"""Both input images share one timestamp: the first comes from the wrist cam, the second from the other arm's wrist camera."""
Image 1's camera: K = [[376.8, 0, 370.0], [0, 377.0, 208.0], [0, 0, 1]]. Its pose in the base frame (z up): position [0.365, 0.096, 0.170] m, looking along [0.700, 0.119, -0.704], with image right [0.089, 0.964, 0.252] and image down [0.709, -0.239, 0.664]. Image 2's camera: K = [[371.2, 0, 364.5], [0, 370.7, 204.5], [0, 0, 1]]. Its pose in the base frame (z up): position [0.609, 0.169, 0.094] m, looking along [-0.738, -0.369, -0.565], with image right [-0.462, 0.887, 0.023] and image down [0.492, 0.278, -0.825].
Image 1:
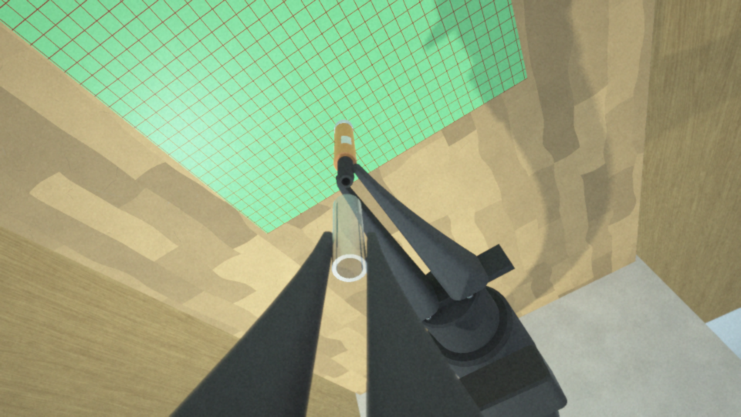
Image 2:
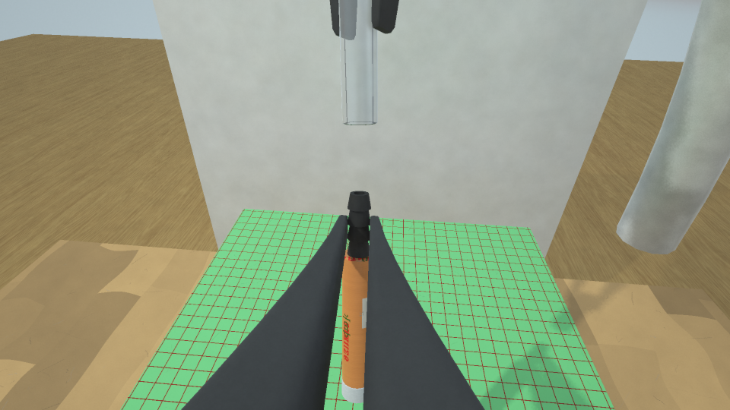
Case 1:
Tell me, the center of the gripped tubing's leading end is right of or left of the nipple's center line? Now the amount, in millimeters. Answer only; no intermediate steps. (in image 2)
left, 0.1 mm
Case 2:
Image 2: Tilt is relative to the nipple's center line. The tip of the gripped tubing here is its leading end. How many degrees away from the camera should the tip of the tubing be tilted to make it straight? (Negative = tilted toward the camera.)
-2°
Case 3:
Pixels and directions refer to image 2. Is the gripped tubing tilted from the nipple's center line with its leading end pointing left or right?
right
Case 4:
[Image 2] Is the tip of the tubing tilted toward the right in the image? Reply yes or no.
yes
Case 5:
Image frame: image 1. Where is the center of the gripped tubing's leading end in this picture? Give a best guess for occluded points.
[347, 205]
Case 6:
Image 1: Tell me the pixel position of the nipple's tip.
[346, 181]
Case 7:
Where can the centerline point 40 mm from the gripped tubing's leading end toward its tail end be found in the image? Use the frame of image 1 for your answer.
[349, 259]
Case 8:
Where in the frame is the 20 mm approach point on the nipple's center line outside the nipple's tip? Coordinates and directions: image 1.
[346, 198]
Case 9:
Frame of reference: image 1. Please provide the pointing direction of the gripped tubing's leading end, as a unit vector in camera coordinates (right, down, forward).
[-0.08, -0.52, 0.85]
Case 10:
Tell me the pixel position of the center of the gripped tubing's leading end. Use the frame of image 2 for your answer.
[360, 123]
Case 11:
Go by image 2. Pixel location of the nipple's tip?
[359, 193]
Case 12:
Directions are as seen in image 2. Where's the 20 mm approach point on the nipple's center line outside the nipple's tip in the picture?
[360, 143]
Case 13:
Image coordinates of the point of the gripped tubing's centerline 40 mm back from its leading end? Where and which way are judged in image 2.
[358, 6]
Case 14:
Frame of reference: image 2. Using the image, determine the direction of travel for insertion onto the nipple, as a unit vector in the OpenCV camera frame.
[-0.02, 0.96, 0.29]
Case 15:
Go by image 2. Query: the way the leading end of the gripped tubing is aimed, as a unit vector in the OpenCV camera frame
[0.01, 0.95, 0.33]
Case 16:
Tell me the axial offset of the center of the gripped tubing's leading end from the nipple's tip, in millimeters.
27.7 mm
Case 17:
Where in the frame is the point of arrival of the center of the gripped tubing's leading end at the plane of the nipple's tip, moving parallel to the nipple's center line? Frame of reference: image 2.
[359, 193]
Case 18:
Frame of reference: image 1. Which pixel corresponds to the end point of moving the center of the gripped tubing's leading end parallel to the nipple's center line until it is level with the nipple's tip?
[345, 181]
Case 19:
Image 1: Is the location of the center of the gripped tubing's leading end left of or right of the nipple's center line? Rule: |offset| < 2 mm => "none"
none
